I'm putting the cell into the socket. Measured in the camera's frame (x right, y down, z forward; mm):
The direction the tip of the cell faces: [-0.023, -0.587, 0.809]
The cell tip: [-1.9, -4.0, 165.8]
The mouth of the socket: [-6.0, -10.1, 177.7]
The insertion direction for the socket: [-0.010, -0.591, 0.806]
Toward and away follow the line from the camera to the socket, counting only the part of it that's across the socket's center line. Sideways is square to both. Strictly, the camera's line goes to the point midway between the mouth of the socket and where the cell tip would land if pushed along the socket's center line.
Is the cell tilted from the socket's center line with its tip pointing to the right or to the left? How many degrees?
Left, 1°

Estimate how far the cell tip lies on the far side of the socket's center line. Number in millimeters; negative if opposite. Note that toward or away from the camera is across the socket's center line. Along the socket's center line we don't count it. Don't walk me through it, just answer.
-2

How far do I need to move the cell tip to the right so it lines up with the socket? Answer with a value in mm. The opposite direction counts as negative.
-4
